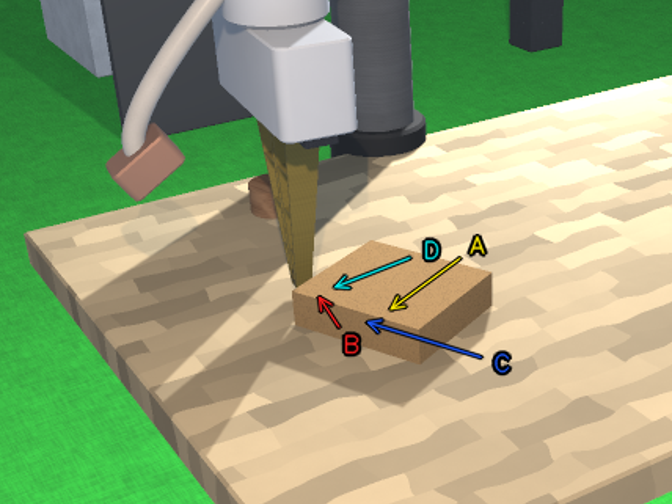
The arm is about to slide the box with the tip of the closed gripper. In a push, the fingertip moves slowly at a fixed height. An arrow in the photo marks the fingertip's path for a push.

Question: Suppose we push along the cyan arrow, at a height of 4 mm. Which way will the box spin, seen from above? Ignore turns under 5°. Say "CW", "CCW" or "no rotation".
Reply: CCW
